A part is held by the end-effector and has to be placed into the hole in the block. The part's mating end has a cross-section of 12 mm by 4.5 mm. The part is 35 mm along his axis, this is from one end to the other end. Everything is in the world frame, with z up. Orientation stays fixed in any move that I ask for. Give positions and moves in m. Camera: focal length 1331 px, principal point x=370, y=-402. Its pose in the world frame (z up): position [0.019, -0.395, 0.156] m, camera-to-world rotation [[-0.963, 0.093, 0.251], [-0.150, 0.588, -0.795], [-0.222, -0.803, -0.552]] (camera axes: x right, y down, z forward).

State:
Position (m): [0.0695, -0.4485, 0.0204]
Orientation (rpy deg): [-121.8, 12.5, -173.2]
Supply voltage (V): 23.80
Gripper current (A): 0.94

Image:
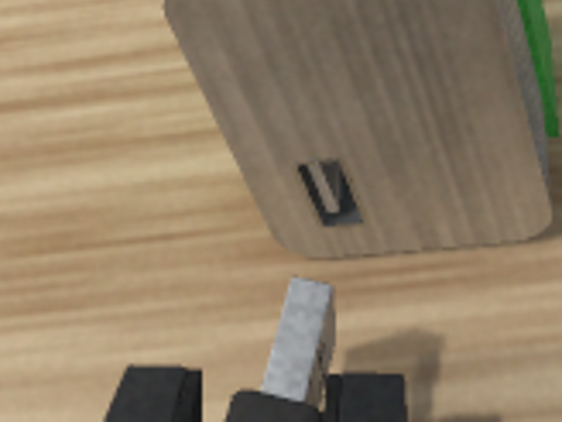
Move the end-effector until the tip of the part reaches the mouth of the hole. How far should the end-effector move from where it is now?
[0.0004, -0.0122, 0.0003]
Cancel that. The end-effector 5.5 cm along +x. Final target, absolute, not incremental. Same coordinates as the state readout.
[0.1245, -0.4485, 0.0204]
